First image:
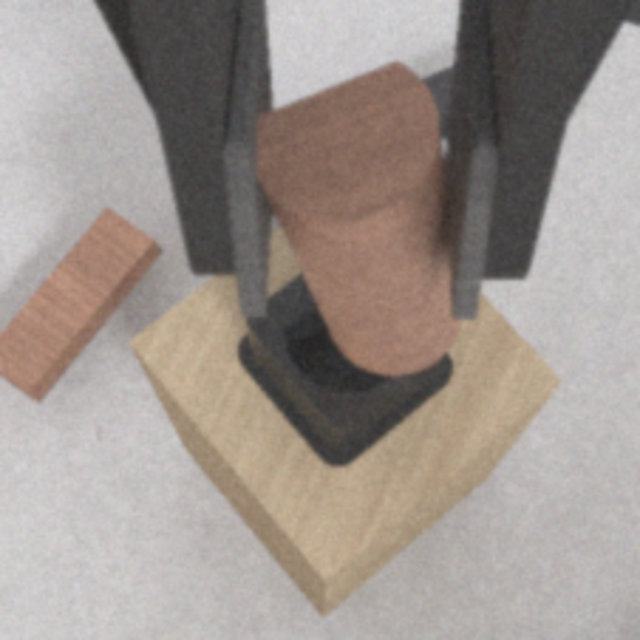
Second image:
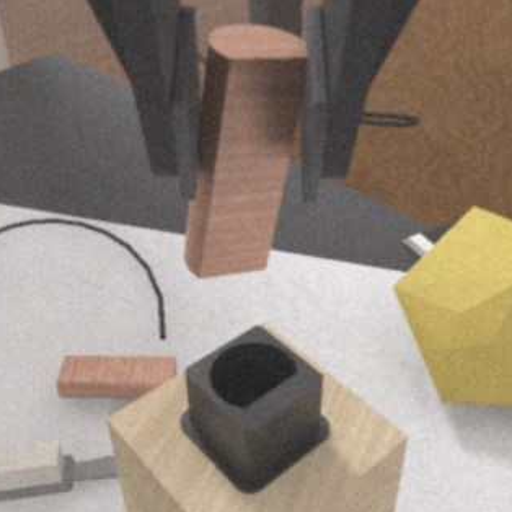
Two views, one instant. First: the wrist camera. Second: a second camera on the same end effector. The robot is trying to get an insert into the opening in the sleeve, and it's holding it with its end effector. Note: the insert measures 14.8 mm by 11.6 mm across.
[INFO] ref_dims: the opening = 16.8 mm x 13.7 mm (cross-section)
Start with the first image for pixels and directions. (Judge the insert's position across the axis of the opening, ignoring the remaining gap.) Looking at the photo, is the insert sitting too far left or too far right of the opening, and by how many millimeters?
Too far right, 5.2 mm
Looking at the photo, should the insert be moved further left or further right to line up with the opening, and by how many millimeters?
Further left, 5.2 mm
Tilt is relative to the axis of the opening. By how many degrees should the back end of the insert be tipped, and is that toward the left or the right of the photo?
10°, toward the right.
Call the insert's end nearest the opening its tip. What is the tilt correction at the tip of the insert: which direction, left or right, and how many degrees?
Left, 10°
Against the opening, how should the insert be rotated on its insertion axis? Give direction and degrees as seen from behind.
Anticlockwise 20°
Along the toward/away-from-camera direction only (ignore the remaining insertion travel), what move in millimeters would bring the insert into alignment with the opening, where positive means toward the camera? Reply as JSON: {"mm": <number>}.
{"mm": -4.6}
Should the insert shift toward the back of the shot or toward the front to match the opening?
Toward the back
